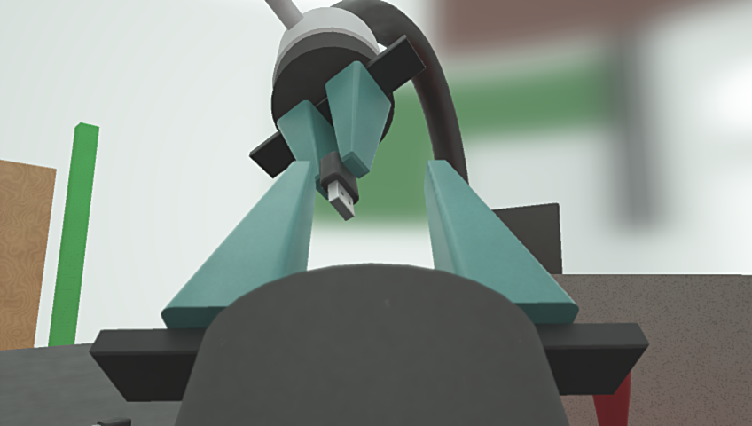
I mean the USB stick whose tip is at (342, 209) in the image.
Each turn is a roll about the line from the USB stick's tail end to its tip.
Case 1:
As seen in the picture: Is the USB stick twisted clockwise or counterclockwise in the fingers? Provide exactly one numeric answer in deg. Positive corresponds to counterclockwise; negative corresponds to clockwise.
-5

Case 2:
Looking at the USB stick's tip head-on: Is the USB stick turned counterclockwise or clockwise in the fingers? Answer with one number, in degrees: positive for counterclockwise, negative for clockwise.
-5

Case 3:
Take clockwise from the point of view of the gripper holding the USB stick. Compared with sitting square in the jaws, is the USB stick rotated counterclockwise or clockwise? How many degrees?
counterclockwise, 5°

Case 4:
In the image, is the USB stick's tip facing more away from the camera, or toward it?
toward
